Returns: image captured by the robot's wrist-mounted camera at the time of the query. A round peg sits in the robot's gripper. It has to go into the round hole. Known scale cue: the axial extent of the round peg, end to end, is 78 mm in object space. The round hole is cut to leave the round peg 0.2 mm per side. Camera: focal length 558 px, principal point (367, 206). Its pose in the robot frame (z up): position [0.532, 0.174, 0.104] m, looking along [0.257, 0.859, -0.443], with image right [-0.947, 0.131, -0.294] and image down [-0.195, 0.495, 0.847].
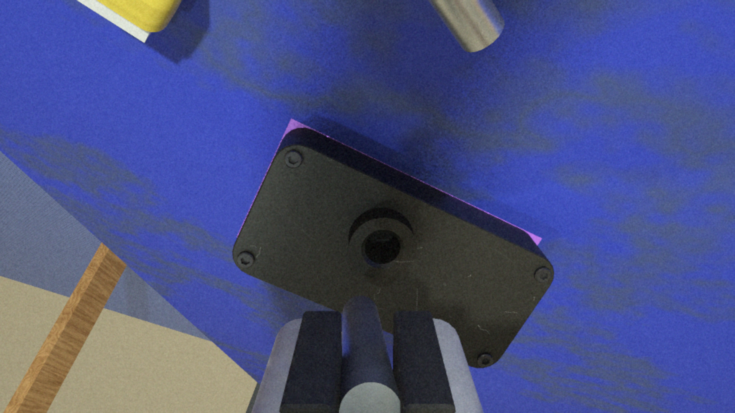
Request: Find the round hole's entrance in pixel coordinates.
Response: (382, 249)
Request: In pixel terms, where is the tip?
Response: (360, 313)
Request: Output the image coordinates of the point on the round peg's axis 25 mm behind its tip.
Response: (362, 333)
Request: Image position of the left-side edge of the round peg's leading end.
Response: (342, 314)
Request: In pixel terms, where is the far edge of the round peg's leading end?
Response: (362, 330)
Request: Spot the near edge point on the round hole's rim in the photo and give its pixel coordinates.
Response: (381, 233)
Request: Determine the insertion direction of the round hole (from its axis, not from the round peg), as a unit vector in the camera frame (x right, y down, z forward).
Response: [-0.04, -0.35, 0.94]
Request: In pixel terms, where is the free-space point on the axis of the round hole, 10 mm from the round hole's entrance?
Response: (384, 263)
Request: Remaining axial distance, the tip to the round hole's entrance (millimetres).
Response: 8.1 mm
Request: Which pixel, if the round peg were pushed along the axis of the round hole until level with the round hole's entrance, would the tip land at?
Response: (359, 299)
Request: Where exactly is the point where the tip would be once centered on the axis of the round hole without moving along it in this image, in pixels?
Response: (384, 260)
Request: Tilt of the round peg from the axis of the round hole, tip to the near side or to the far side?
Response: Far side
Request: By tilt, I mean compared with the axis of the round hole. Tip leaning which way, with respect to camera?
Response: Away from the camera.
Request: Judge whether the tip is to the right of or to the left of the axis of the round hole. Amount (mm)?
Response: 8.9 mm left
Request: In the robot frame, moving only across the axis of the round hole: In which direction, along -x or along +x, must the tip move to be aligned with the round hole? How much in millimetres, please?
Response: 5.3 mm -x
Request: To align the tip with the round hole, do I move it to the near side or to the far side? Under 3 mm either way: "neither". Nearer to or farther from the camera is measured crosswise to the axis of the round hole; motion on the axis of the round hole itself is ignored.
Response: Near side
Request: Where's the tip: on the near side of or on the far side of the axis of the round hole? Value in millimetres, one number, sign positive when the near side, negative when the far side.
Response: -17.3
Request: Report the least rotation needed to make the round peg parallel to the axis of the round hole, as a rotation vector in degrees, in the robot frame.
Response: [-18, 3, -6]
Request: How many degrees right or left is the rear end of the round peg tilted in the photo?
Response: 1.6° right.
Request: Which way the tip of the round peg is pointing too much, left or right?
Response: It points too much to the left.
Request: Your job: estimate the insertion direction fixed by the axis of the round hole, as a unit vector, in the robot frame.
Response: [0.34, 0.62, -0.70]
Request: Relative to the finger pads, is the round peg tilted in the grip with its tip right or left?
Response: Left
